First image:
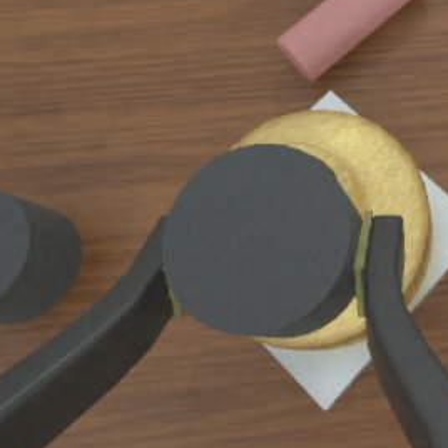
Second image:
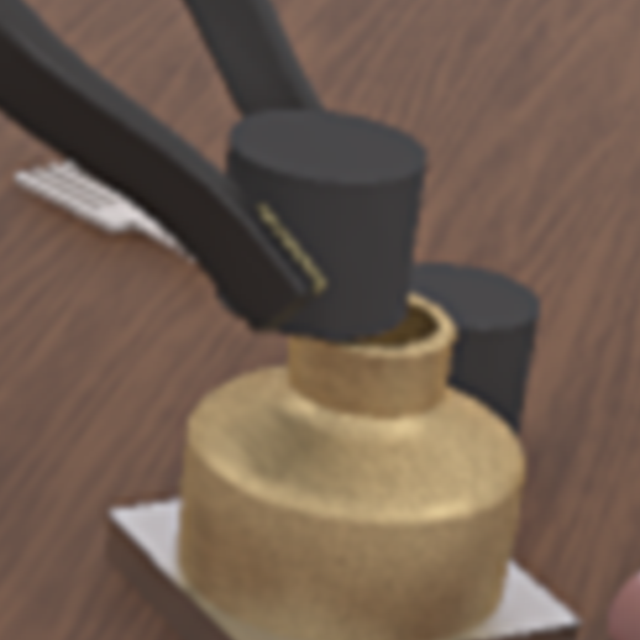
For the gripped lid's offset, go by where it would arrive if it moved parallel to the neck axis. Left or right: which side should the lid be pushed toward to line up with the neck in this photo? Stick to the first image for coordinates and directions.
left
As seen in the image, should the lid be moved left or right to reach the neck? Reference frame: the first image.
Left
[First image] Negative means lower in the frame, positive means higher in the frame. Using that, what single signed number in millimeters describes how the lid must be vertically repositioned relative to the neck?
+12 mm
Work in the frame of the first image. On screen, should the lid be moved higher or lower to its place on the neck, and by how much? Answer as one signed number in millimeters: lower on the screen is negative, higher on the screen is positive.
+12 mm
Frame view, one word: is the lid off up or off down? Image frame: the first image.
down
